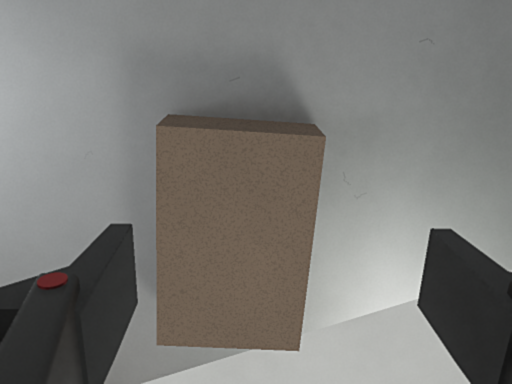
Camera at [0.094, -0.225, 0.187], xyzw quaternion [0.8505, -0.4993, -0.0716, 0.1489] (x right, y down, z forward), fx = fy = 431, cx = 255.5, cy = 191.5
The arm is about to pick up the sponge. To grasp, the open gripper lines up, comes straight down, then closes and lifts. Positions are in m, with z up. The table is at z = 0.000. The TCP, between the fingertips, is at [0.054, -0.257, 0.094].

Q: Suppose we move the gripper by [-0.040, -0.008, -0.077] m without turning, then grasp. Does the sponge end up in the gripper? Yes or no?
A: Yes
